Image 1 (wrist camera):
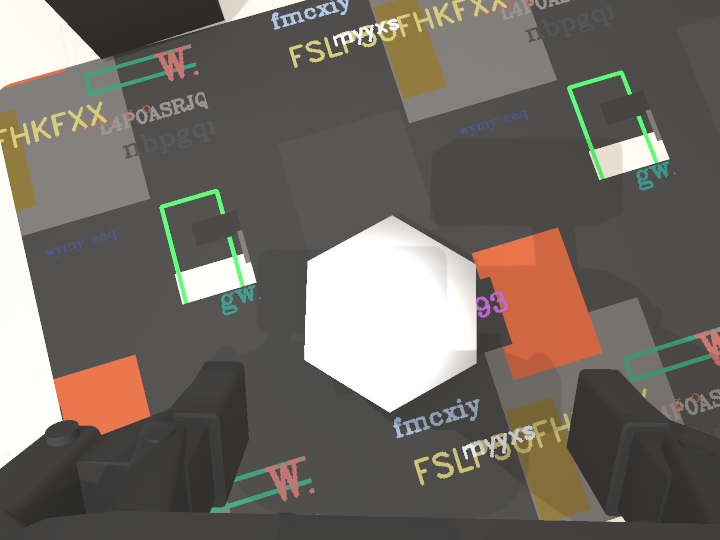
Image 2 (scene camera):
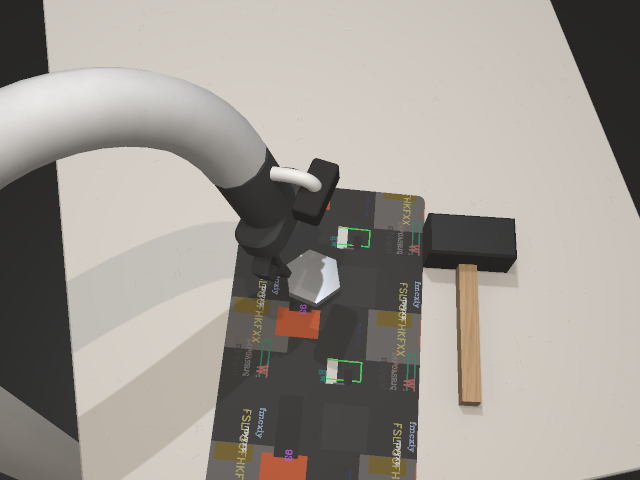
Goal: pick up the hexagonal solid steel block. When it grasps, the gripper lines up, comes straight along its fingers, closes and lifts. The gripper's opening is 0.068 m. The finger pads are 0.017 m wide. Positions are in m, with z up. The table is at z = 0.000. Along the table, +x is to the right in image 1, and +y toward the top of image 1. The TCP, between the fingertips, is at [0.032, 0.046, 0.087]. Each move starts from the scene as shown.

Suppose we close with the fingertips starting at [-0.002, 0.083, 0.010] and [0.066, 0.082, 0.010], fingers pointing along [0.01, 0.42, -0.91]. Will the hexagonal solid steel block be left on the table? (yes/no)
no

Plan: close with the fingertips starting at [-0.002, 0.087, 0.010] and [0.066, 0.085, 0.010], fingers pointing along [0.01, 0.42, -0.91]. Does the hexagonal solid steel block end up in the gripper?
Yes.

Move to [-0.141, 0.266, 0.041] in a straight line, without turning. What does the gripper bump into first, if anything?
The mallet
